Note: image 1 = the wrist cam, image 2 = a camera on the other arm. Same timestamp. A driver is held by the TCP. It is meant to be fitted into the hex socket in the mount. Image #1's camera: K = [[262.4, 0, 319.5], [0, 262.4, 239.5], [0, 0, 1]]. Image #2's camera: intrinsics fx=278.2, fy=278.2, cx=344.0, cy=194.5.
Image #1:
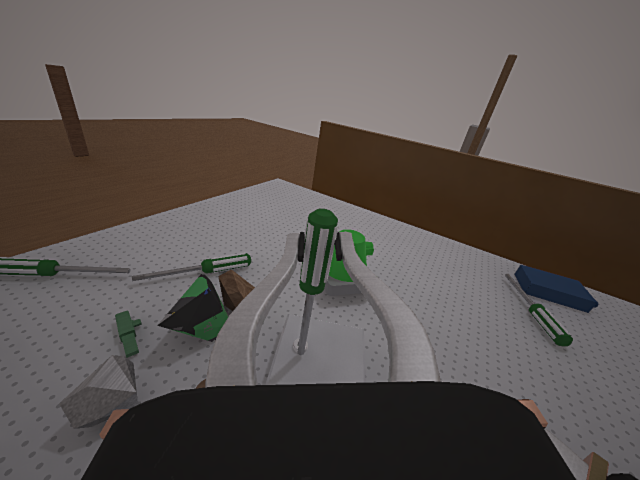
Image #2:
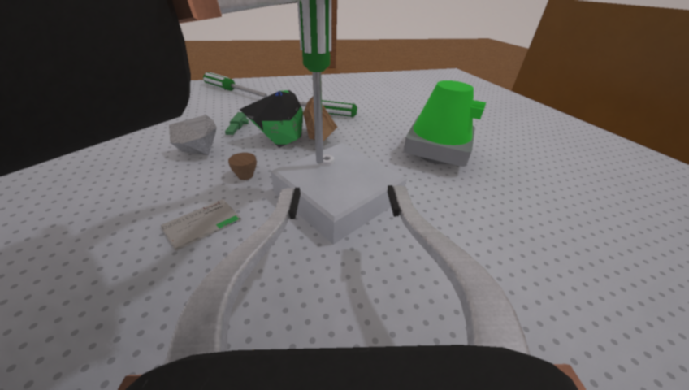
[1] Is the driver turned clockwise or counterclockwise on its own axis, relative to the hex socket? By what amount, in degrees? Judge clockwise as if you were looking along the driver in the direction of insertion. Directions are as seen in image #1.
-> Can't tell exactly from this view: somewhere between 5° clockwise and 35° counterclockwise. I'd look again from closer, or from another side.
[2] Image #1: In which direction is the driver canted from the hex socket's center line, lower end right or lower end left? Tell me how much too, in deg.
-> 0°
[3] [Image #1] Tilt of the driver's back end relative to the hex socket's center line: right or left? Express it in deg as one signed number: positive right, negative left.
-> 0
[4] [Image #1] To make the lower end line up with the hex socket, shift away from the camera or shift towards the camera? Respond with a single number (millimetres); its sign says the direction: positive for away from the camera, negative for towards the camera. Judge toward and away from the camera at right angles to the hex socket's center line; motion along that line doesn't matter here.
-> 7.3
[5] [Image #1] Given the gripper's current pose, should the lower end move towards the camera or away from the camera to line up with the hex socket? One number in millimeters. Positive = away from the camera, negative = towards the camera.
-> 7.3
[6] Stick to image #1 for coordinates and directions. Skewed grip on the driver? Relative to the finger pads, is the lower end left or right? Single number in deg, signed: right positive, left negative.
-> -9
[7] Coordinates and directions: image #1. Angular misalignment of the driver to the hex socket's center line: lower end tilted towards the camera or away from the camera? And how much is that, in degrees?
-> 1° away
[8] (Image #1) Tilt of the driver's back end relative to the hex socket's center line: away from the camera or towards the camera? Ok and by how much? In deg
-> 1° towards
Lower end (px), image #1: (300, 352)
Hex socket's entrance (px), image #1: (300, 343)
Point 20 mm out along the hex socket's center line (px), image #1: (304, 324)
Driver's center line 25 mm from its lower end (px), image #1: (304, 328)
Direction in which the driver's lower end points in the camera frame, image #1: [-0.14, 0.84, 0.52]
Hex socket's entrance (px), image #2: (326, 158)
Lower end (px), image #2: (319, 161)
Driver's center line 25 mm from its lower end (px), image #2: (318, 127)
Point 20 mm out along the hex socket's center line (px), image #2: (326, 131)
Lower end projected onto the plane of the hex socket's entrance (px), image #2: (319, 162)
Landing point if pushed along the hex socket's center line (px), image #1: (300, 352)
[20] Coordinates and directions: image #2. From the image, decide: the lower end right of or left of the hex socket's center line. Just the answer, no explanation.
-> Left
